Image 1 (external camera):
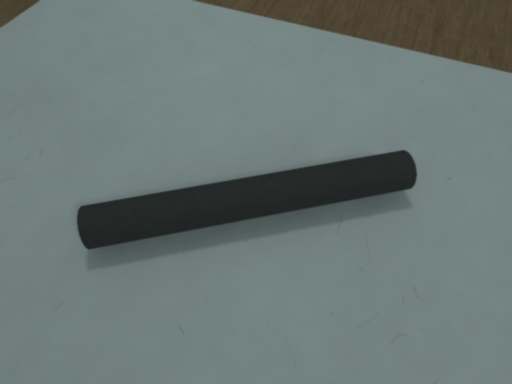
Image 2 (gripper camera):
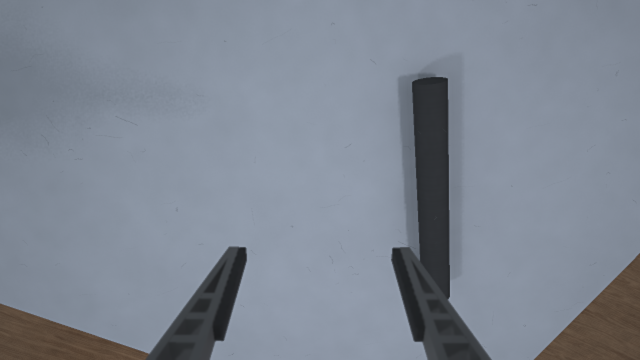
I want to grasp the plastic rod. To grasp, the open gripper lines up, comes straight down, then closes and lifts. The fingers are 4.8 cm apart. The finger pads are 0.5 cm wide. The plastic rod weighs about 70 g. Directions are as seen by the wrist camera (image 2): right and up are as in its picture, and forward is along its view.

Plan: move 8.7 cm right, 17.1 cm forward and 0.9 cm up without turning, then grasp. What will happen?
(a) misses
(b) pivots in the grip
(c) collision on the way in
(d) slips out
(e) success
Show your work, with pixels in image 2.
Open fingertips: (402, 199) and (464, 200)
Their height above the table: 1.0 cm
Way in: clear.
The fingers overlap it by 1.4 cm from their tips.
Width at the pads: 2.3 cm
Once gripped, the pads press on it about 10° from head-on.
Weight: about 70 g
Center of mass: (433, 200), 0.2 cm horizontally from the middle of where it's gripped
The pads can hold that.
Answer: e
